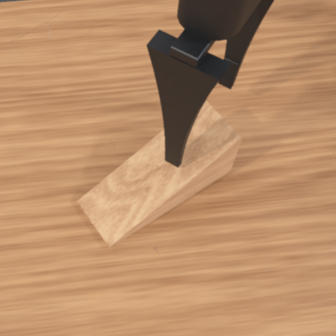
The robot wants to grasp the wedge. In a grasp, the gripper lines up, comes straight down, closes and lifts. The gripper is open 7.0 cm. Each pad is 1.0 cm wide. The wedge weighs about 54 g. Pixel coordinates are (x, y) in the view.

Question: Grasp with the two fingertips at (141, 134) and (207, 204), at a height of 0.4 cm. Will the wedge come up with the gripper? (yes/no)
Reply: yes
